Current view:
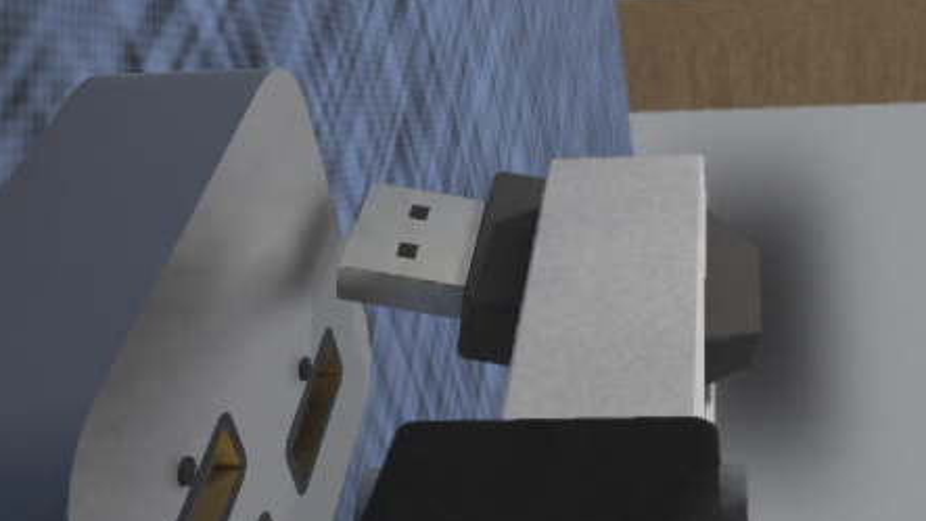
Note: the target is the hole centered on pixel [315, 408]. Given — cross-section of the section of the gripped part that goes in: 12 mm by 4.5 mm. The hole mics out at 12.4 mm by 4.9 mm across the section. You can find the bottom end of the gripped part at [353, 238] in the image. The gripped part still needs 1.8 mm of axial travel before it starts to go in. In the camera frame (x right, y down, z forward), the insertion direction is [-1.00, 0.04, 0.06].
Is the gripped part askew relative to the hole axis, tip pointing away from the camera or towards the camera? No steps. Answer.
Towards

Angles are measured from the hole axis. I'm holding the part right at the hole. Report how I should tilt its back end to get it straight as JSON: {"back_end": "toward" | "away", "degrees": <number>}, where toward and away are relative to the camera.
{"back_end": "toward", "degrees": 10}

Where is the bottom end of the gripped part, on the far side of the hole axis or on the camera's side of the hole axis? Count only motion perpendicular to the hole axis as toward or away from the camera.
Far side

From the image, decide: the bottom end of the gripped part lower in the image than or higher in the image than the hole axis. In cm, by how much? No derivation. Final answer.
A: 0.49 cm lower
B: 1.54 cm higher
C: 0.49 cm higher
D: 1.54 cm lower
B

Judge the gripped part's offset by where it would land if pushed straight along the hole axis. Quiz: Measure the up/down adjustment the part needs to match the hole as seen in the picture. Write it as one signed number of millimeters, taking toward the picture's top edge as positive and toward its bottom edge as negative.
-15.4 mm

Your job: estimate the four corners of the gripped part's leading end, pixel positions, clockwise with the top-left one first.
[369, 179], [367, 213], [335, 300], [337, 266]

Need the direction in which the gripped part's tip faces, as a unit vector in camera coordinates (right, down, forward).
[-0.98, -0.18, -0.06]

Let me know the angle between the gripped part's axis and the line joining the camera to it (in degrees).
82

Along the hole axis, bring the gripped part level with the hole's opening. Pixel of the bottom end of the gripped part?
[334, 238]
